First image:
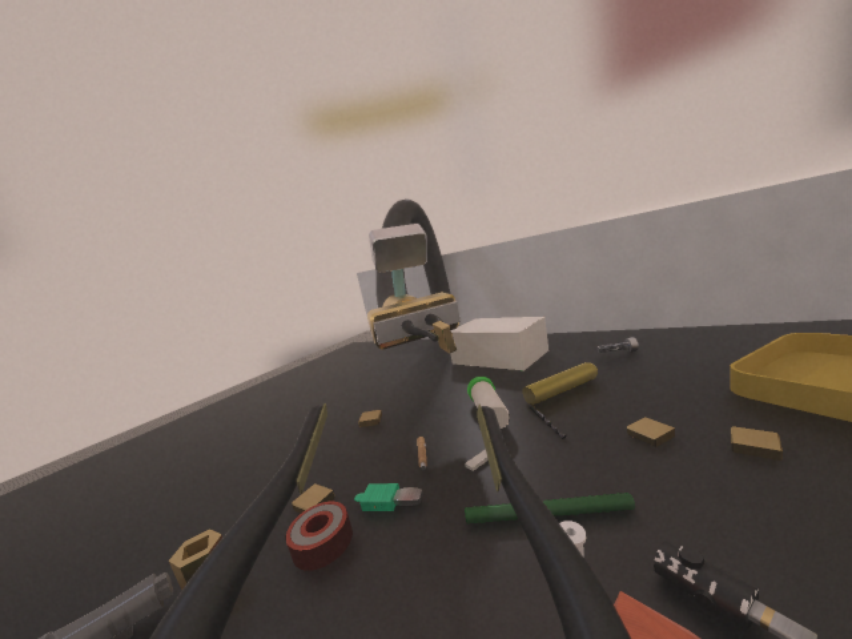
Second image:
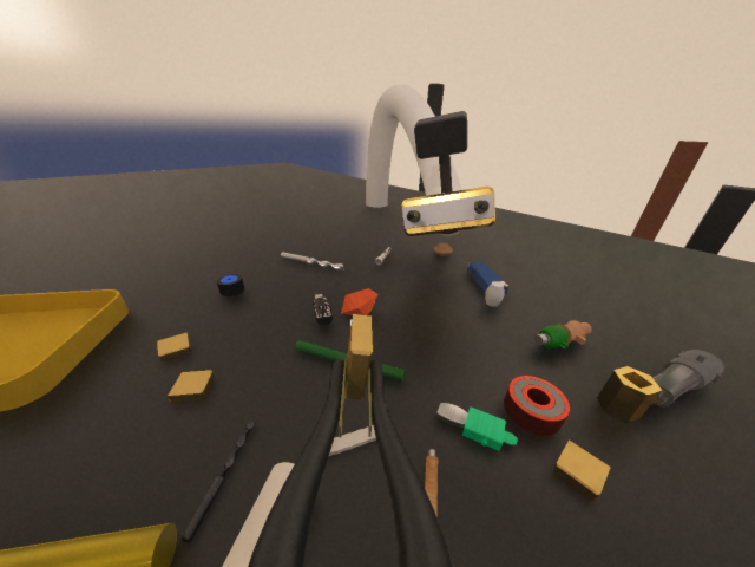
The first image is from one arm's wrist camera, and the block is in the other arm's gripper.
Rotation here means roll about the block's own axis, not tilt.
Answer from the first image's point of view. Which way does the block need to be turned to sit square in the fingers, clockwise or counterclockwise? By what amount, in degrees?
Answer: Clockwise, 7°
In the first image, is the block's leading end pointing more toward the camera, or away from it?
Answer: Toward
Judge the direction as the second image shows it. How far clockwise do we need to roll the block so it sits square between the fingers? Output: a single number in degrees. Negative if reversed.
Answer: -7
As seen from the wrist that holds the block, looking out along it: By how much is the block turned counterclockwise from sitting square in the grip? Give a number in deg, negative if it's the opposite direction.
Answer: -7
